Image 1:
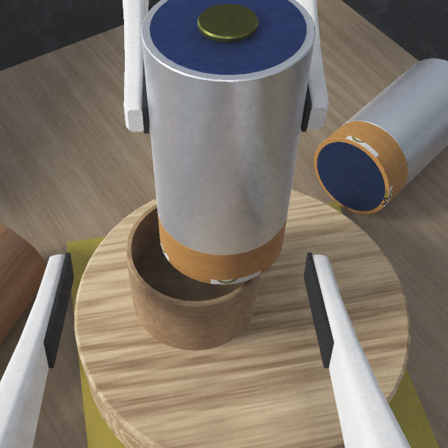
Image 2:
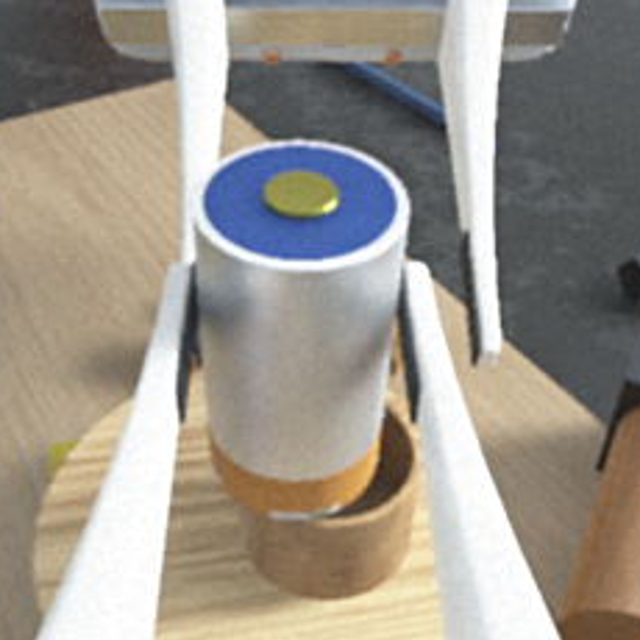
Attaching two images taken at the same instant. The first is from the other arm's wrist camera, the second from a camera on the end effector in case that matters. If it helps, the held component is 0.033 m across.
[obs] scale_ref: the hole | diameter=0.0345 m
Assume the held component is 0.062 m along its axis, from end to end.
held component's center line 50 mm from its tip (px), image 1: x=226, y=75
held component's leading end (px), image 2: x=293, y=449
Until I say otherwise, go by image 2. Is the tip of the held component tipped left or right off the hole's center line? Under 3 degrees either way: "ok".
ok
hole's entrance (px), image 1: x=195, y=246
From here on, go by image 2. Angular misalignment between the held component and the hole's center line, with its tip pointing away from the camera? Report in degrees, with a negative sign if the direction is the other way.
3
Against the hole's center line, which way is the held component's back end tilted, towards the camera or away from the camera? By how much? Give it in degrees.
towards, 3 degrees
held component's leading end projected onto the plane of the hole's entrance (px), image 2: x=293, y=456
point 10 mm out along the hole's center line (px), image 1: x=195, y=223
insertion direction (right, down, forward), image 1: [0.00, 0.54, 0.84]
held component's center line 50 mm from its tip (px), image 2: x=298, y=254
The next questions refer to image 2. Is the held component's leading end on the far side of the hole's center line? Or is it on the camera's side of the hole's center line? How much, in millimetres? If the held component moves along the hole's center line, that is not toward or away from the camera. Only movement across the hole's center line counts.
camera's side, 2.1 mm
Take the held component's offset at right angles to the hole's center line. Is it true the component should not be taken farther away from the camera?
No
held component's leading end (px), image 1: x=221, y=235
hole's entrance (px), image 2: x=328, y=449
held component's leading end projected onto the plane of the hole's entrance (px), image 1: x=221, y=240
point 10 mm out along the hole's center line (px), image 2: x=329, y=415
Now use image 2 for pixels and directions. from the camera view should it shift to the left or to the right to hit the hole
to the right
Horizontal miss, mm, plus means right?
-7.0 mm
